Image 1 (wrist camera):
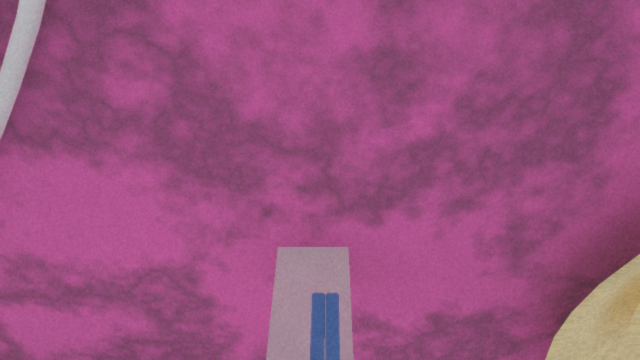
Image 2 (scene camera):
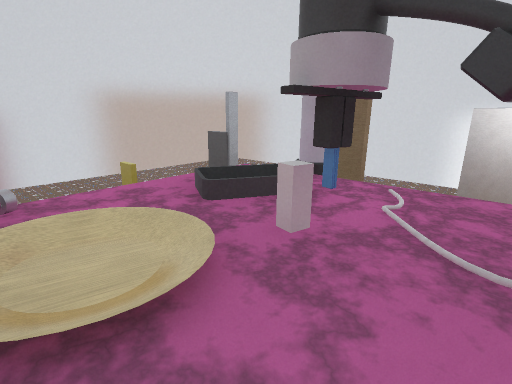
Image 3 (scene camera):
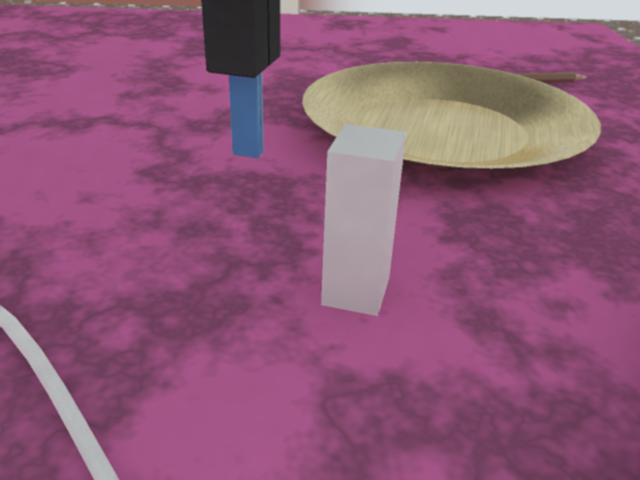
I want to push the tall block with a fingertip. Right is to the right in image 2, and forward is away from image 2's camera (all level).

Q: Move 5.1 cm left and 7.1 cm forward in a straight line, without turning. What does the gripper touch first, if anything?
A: The tall block
